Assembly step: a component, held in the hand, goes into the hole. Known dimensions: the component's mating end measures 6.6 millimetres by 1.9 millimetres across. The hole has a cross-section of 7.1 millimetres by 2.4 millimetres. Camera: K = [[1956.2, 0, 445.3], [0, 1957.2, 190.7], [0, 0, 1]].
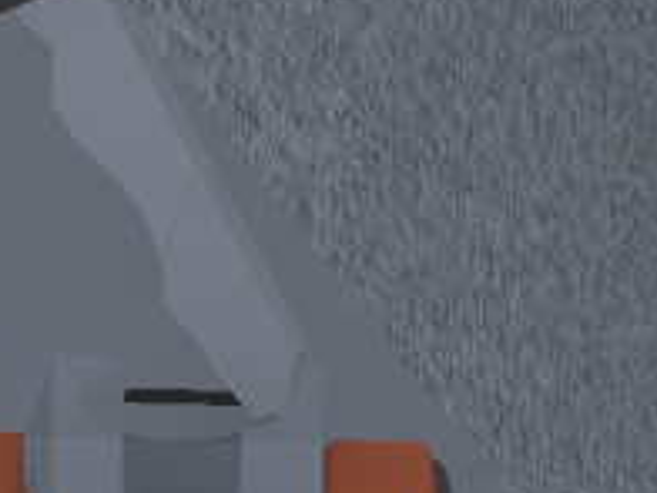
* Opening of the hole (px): (182, 397)
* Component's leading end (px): (275, 406)
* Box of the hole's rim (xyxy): [121, 388, 242, 406]
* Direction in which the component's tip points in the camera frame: [0.42, 0.86, 0.28]
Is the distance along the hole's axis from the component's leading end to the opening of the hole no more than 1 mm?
Yes
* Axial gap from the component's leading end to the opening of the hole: 1 mm
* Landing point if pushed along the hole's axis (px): (275, 418)
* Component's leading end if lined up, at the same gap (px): (182, 386)
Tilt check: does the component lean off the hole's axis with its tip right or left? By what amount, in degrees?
Right, 28°
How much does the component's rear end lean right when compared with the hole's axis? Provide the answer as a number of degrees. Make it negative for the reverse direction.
-28
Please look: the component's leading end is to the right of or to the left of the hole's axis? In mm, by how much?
Right, 6 mm
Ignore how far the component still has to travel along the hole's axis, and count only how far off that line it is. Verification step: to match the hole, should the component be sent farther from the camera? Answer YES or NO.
YES
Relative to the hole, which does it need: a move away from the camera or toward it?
away
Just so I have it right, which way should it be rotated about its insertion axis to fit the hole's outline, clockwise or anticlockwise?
Anticlockwise
